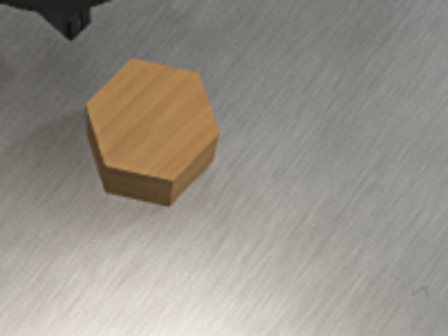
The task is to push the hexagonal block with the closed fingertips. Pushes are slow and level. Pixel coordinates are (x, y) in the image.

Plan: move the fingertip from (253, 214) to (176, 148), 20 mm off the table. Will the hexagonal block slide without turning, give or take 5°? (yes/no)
yes
